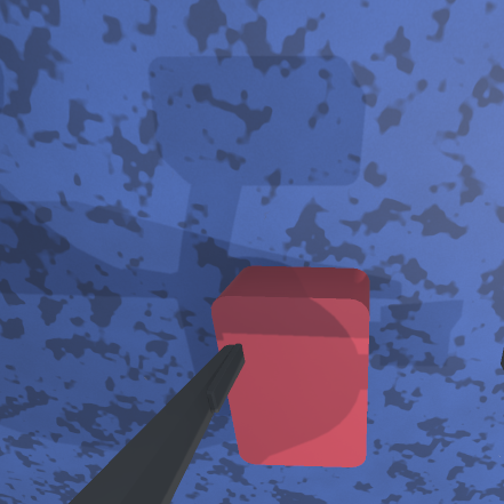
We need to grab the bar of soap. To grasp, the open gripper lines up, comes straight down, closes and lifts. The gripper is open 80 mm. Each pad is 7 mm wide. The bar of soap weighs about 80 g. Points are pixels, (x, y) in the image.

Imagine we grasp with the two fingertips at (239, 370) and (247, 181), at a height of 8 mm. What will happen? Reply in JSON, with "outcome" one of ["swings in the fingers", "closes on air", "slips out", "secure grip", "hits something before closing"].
{"outcome": "hits something before closing"}
